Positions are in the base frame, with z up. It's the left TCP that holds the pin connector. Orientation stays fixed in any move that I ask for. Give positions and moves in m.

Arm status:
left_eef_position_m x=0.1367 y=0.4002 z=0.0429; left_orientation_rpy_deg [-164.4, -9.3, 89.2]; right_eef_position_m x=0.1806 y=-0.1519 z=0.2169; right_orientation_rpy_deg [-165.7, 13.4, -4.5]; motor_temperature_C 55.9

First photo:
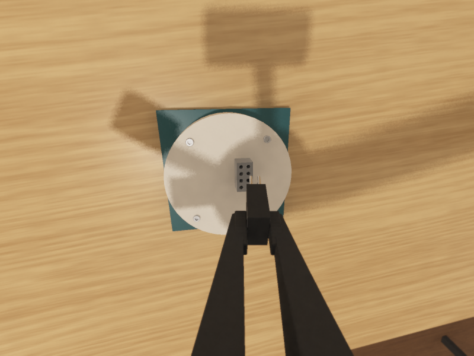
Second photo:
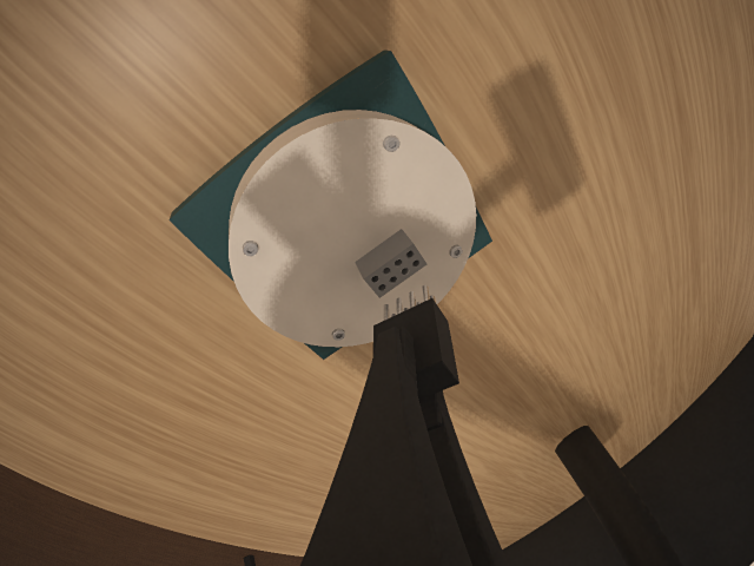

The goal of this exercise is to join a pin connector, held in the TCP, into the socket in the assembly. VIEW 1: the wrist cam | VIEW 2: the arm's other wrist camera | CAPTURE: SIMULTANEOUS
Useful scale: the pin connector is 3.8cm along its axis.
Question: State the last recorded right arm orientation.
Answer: [-165.7, 13.4, -4.5]
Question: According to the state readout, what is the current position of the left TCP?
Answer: x=0.1367 y=0.4002 z=0.0429
